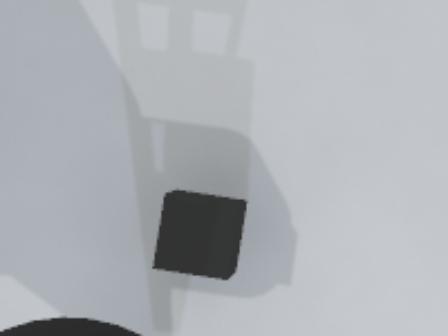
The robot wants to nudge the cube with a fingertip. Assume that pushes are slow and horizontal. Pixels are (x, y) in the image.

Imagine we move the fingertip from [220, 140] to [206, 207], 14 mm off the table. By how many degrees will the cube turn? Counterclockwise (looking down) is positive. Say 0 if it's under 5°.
0
